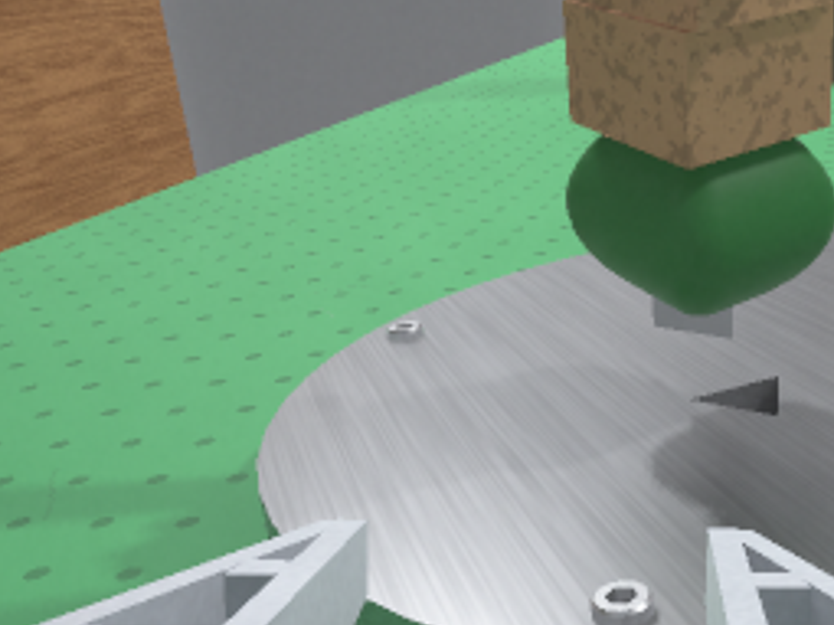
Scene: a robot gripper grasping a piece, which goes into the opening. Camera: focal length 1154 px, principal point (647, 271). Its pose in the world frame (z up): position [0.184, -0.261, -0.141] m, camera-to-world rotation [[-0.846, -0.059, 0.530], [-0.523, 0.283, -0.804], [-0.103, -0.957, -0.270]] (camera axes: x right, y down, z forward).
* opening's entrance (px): (748, 396)
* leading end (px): (701, 322)
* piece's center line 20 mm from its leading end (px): (698, 174)
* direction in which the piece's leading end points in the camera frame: [0.04, 0.90, 0.43]
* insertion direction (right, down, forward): [0.10, 0.96, 0.27]
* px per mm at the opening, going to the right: 7.9
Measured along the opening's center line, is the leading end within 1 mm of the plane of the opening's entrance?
no
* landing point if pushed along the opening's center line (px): (707, 389)
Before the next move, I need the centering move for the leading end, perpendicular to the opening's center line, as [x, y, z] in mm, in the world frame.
[-6.2, 0.6, 0.0]
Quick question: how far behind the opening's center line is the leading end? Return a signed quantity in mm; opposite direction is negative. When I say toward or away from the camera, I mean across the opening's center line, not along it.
3.6
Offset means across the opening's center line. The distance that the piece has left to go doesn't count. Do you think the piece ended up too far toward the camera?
No
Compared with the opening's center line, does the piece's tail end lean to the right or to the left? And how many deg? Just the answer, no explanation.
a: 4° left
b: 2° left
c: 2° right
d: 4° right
d
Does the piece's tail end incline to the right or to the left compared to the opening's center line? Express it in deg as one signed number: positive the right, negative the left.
4
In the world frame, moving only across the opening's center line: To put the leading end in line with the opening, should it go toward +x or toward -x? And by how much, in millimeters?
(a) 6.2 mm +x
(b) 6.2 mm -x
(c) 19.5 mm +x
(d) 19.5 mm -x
b
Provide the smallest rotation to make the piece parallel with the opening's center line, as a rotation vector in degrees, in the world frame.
[6, 8, 0]
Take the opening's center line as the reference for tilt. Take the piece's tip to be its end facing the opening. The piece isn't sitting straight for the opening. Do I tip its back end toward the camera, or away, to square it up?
Away
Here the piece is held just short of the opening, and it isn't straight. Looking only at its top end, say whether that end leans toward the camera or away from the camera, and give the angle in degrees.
Toward the camera, 9°
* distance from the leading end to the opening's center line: 6.2 mm
